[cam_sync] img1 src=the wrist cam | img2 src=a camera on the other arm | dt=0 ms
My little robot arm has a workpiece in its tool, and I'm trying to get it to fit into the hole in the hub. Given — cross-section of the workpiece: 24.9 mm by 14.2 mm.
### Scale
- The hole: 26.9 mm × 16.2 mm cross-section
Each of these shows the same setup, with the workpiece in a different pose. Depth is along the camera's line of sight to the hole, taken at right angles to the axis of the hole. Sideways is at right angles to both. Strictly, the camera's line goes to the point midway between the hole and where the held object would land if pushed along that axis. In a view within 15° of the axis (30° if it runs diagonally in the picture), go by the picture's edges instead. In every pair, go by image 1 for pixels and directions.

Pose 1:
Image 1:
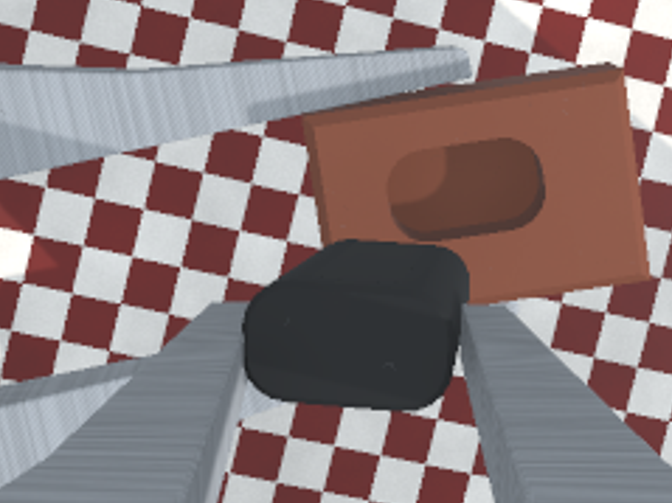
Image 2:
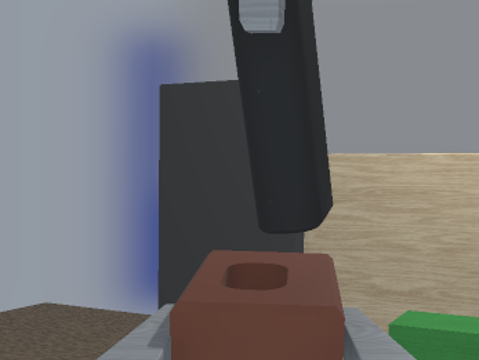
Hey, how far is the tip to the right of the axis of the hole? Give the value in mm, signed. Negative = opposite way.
-13.2
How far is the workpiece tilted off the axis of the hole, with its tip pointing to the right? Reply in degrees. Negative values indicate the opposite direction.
6.4
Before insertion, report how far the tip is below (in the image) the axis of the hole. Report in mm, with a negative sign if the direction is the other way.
12.3
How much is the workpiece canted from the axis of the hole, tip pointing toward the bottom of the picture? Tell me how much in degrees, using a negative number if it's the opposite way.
7.2
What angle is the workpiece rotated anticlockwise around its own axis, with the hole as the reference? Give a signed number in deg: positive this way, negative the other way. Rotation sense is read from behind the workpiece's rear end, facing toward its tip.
-11.8

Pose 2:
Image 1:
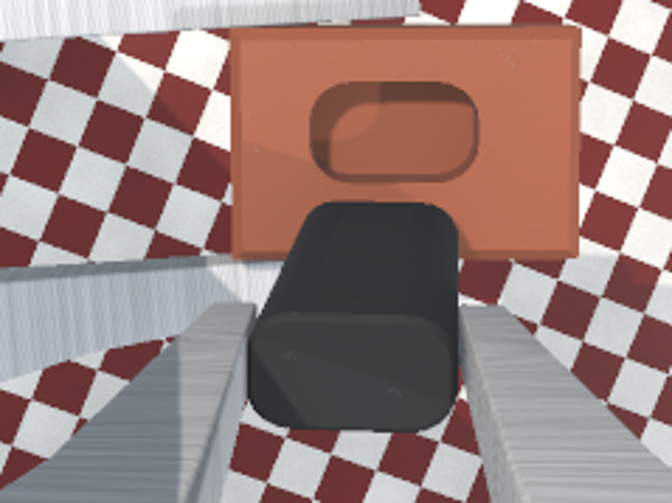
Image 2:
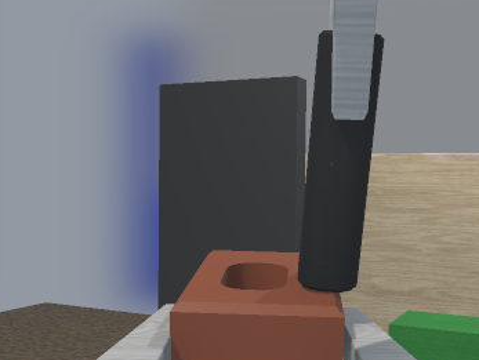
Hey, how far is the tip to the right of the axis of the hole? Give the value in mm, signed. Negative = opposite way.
-2.3
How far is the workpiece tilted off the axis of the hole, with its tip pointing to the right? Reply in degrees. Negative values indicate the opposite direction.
4.2
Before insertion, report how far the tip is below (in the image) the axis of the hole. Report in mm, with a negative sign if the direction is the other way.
17.6
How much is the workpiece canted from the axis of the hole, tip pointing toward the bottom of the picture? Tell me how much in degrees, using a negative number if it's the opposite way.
-3.3
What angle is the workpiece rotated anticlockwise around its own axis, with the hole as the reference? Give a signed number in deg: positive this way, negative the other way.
-0.7

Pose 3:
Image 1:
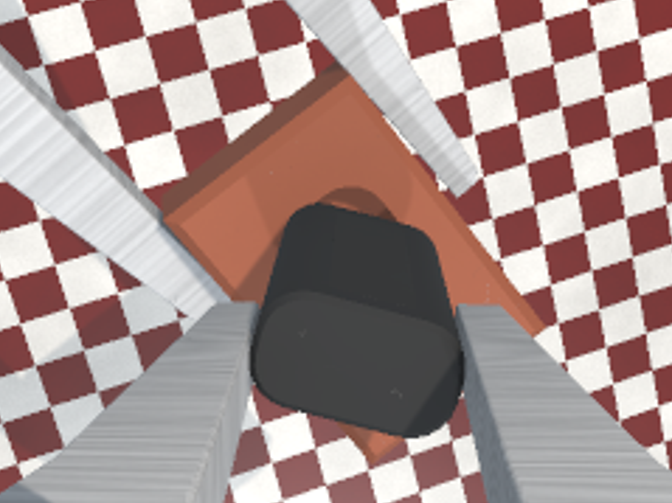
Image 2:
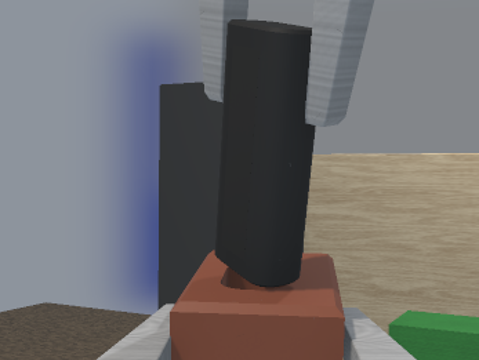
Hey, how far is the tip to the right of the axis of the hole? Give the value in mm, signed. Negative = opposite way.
-0.8
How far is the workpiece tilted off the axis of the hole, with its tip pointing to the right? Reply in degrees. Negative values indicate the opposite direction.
5.8
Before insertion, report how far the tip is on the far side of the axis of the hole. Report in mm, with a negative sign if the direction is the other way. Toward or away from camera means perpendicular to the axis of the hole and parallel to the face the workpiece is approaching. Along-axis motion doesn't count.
-2.8
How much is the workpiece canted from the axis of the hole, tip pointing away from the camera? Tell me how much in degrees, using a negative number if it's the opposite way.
9.3
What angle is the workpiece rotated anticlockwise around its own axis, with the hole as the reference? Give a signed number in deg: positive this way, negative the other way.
37.6
